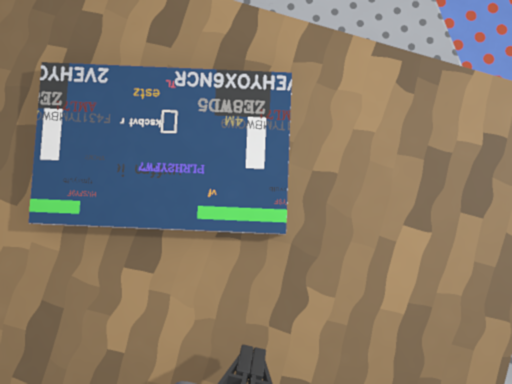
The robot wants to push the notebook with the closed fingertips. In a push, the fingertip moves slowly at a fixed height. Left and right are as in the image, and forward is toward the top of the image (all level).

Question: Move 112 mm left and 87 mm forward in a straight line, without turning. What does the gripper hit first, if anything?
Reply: Nothing
